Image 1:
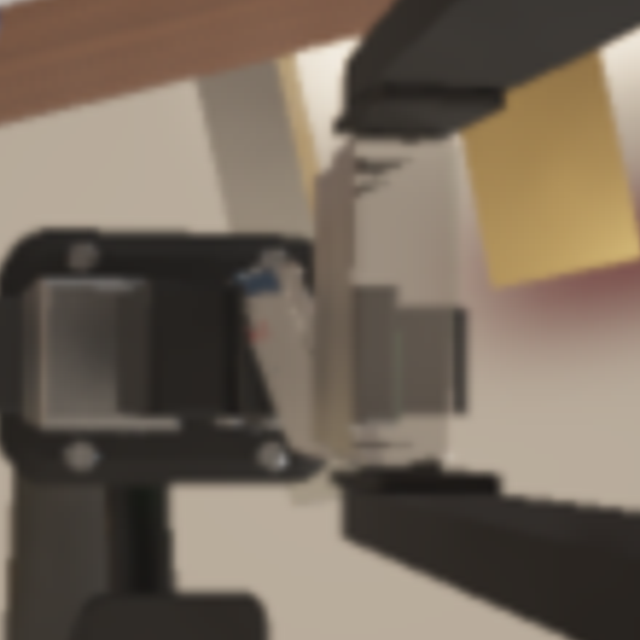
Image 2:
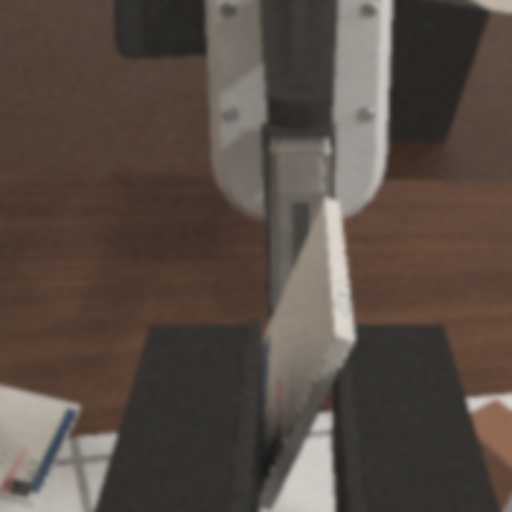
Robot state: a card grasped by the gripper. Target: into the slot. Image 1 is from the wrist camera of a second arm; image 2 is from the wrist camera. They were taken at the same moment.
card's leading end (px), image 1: (323, 364)
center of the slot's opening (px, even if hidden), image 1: (343, 309)
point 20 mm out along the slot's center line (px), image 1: (303, 315)
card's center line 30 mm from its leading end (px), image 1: (270, 361)
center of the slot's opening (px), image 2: (300, 275)
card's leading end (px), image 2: (300, 271)
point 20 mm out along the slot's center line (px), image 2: (301, 351)
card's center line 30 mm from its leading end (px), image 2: (301, 414)
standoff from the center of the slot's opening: 9.2 mm
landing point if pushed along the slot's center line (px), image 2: (300, 241)
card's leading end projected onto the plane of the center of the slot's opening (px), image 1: (343, 364)
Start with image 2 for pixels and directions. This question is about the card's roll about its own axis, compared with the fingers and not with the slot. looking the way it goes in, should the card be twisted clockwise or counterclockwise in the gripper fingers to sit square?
counterclockwise
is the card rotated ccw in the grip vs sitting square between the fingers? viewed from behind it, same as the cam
no
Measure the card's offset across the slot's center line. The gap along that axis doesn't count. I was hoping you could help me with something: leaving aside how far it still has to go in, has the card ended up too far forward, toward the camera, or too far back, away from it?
forward
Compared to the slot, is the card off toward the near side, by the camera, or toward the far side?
Toward the near side, 5.9 mm.
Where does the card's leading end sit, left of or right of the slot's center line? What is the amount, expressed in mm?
0.0 mm
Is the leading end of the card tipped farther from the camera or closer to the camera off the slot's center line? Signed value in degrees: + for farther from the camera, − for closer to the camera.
-1
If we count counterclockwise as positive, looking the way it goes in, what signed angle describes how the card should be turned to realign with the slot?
21°
